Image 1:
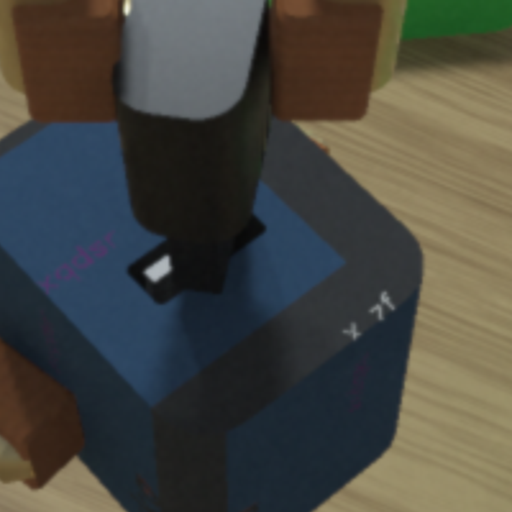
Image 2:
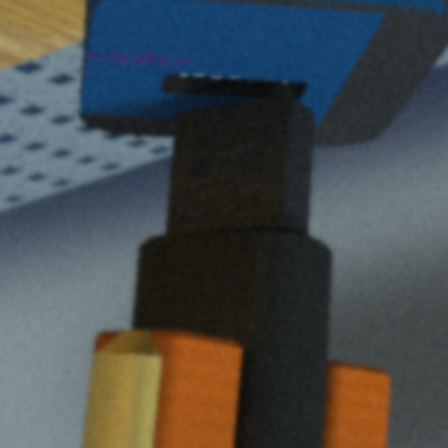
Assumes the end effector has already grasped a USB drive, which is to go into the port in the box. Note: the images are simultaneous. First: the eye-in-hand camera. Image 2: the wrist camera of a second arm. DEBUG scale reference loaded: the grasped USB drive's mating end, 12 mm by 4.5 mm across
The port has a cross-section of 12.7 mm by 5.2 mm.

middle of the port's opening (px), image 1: [197, 249]
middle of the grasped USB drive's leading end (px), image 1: [209, 234]
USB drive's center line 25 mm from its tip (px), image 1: [194, 66]
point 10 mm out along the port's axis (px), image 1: [195, 185]
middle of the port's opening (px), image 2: [234, 87]
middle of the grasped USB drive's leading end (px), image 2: [244, 110]
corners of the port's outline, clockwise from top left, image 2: [164, 73], [310, 82], [299, 101], [159, 92]
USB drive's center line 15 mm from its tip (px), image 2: [233, 278]
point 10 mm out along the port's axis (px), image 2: [231, 197]
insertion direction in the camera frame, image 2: [0.01, -0.93, 0.37]
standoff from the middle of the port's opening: 1.9 mm
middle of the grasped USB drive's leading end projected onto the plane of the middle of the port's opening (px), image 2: [245, 90]
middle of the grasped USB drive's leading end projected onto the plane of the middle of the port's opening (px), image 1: [210, 246]
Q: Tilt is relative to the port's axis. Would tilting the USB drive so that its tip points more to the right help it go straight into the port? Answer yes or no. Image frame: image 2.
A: no
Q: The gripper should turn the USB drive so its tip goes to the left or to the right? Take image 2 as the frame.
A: So the tip goes to the left.
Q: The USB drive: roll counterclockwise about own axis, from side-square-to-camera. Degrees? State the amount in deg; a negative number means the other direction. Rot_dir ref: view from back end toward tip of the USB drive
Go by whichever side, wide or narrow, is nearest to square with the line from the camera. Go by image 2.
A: 32.1
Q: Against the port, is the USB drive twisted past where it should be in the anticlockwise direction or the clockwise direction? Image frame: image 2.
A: anticlockwise
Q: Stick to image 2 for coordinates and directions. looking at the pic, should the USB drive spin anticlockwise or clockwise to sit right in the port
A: clockwise
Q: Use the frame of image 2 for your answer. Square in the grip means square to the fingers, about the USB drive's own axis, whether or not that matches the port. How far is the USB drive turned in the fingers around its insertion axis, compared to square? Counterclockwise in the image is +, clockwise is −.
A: -11.4°
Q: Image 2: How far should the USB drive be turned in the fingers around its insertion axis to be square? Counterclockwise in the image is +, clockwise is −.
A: 11.4°
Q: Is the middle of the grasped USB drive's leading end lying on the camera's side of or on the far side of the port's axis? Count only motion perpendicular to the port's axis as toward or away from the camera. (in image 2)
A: far side
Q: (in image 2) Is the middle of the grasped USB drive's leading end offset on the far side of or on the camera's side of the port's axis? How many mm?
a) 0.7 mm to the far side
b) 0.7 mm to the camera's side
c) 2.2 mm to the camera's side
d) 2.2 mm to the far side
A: a
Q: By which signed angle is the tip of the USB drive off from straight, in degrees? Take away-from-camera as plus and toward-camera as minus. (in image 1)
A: +1.8°
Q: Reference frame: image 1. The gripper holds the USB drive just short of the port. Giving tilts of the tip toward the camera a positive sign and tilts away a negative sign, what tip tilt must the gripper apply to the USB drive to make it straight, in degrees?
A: +1.8°
